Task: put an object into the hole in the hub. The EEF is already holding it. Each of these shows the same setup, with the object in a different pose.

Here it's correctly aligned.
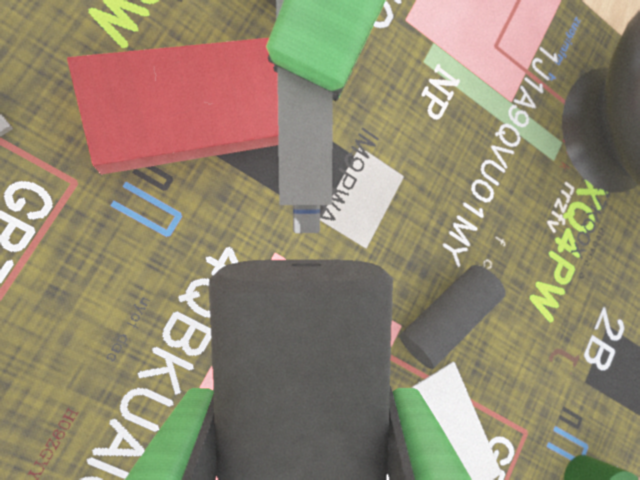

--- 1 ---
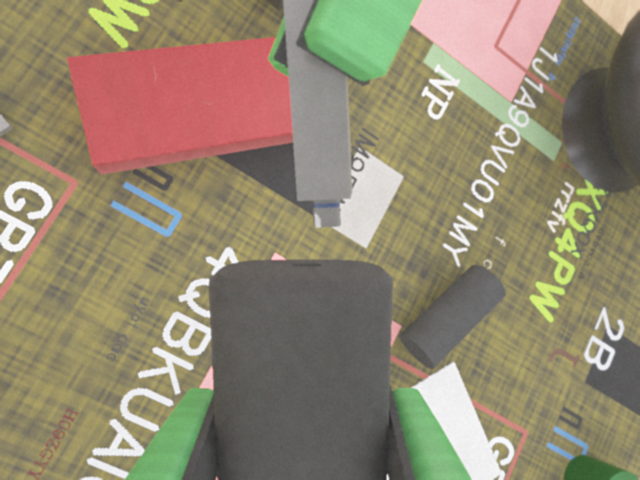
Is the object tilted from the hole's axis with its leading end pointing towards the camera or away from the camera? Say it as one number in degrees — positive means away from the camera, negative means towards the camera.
3
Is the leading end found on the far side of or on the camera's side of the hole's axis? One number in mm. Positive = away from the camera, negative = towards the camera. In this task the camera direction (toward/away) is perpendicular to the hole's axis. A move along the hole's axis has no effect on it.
-1.2
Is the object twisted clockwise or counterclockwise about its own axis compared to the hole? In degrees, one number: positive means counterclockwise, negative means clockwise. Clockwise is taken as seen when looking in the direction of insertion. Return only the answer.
-6
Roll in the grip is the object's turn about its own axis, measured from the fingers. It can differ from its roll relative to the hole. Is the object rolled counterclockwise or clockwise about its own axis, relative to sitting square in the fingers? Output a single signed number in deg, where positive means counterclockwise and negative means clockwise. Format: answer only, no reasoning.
-28
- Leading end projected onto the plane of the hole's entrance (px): (327, 266)
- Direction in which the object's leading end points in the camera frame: [0.06, 0.97, 0.24]

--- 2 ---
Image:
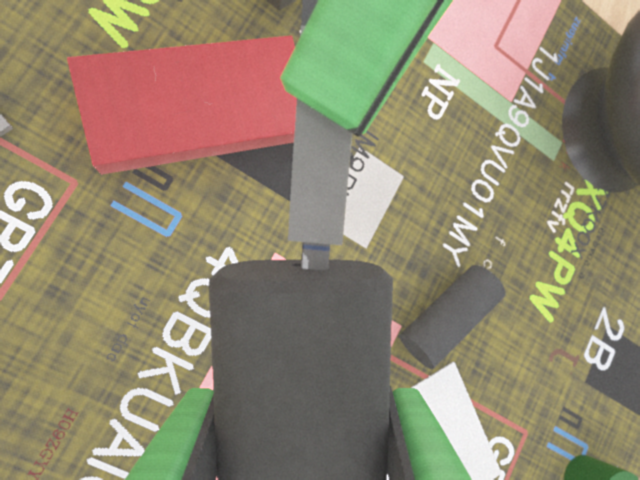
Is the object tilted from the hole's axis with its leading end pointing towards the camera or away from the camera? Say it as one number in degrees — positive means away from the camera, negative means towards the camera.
1
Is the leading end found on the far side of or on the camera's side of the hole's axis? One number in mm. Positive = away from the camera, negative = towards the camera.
-3.6
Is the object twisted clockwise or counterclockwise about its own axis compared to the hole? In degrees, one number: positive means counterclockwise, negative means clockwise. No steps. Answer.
-4
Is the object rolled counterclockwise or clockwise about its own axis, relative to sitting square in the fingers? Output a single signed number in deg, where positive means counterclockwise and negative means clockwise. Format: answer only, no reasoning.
5
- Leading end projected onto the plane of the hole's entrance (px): (314, 270)
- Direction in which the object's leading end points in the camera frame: [-0.07, 0.98, 0.20]

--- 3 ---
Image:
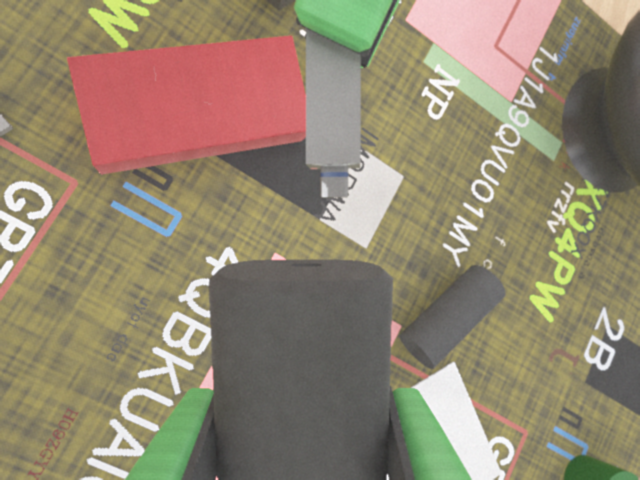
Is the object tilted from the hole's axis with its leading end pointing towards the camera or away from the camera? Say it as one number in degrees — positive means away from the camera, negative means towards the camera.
-8
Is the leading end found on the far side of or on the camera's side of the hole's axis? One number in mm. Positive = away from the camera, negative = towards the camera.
-2.0
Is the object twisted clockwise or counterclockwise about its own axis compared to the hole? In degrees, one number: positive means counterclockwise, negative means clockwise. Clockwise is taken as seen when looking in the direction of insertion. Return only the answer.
-5
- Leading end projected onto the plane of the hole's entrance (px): (333, 267)
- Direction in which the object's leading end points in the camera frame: [0.00, 1.00, 0.04]

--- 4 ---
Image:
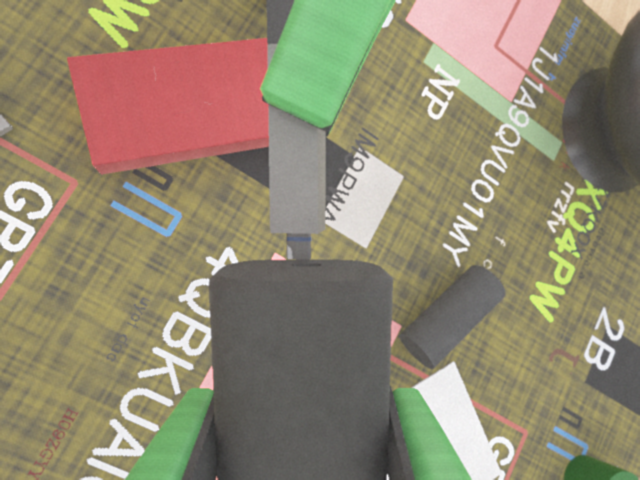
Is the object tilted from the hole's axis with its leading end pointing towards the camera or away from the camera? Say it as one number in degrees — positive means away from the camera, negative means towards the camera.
-3
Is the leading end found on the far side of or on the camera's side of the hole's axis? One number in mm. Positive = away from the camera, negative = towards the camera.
3.8
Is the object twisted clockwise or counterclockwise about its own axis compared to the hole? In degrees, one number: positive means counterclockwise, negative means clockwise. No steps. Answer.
-11
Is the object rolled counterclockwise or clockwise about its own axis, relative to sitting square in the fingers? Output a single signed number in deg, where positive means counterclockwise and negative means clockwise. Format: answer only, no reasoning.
-11
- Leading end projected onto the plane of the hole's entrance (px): (298, 259)
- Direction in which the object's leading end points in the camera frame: [0.00, 0.99, 0.13]

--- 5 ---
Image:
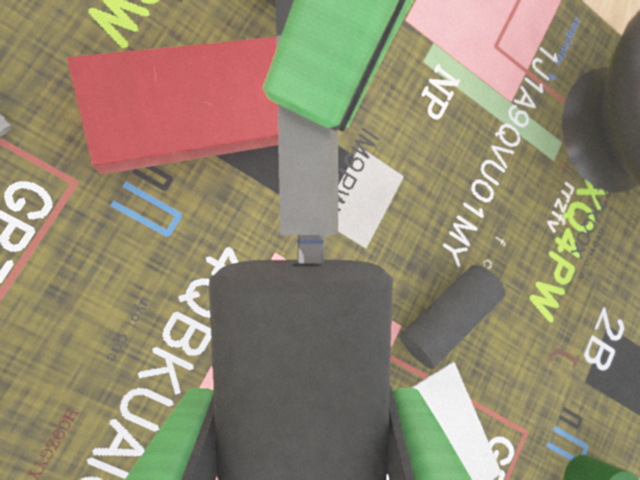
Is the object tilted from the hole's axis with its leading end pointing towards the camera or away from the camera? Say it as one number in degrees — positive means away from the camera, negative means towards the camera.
-5
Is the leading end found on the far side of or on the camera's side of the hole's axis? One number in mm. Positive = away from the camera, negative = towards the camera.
-1.0
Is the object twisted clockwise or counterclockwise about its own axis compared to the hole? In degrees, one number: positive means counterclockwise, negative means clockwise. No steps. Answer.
-12
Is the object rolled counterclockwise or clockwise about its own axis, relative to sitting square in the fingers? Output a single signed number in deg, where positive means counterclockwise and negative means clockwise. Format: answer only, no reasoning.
-4
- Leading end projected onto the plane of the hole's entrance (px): (310, 266)
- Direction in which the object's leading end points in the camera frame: [0.01, 0.99, 0.11]

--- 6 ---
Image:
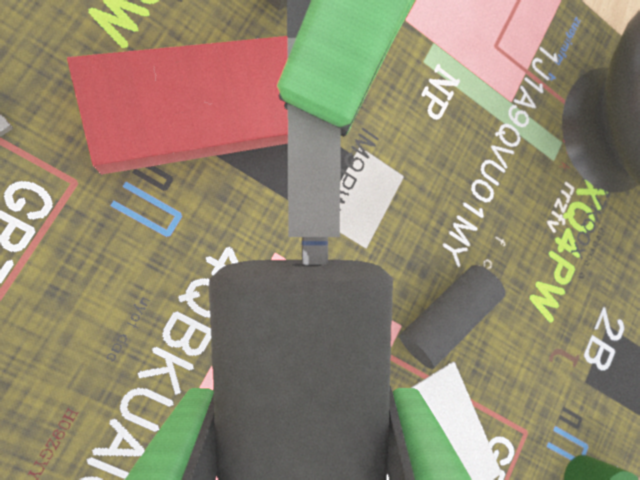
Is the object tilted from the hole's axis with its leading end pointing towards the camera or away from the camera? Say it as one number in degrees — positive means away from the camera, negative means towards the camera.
-4
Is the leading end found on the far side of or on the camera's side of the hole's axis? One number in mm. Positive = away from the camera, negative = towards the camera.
0.0
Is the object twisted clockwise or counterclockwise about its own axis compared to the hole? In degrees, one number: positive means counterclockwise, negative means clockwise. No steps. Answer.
-1
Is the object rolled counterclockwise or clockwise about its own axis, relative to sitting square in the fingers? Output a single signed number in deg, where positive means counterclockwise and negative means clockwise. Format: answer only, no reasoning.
0
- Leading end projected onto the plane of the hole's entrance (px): (314, 264)
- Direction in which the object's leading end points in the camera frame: [0.00, 0.99, 0.11]

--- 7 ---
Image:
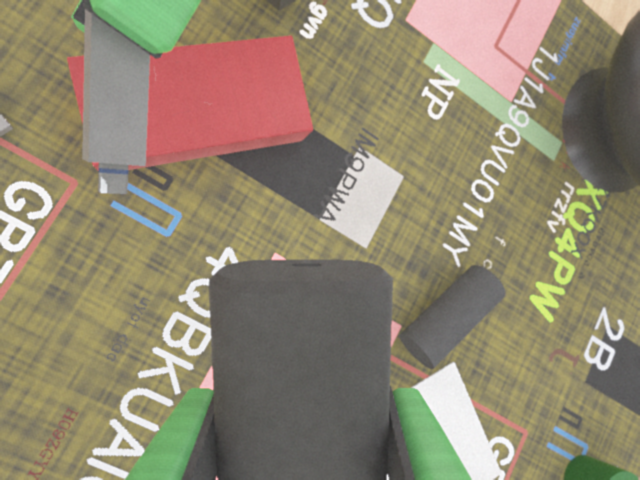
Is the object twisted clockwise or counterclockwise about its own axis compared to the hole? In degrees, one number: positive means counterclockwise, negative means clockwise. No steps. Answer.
34
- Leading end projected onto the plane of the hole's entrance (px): (118, 265)
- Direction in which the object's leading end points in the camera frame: [-0.11, 0.98, 0.17]
